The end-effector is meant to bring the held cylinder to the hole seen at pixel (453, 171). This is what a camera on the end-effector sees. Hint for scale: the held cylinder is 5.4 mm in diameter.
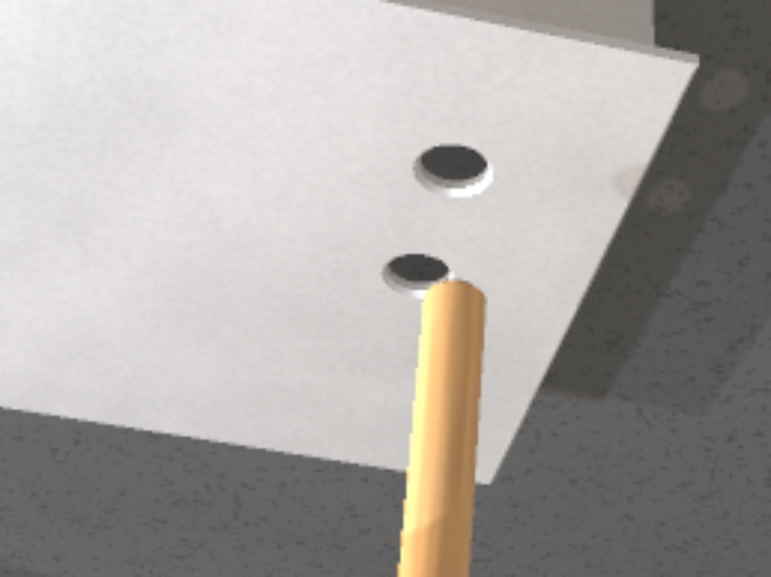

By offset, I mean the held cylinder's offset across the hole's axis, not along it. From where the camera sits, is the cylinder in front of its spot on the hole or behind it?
in front
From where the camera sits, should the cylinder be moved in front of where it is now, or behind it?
behind
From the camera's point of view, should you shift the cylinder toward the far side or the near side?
The far side
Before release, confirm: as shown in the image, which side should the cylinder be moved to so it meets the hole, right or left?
Left
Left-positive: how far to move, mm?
1.1 mm
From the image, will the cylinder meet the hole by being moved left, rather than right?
Yes
